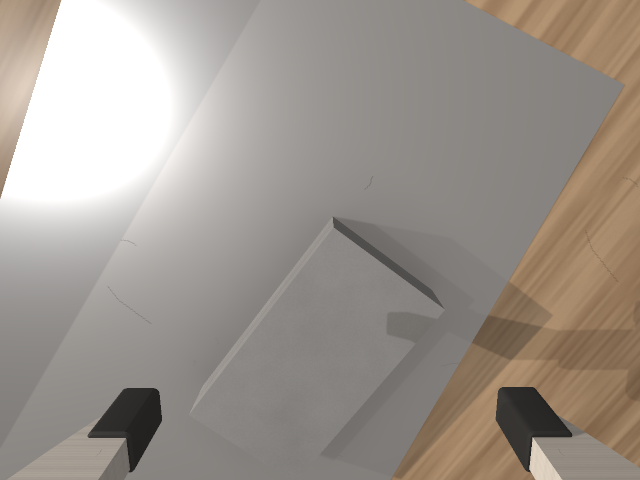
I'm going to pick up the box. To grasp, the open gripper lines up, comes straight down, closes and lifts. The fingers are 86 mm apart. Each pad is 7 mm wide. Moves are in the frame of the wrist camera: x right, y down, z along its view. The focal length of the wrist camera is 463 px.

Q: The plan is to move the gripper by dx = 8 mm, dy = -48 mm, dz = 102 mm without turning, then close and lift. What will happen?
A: It slips out as the fingers close.
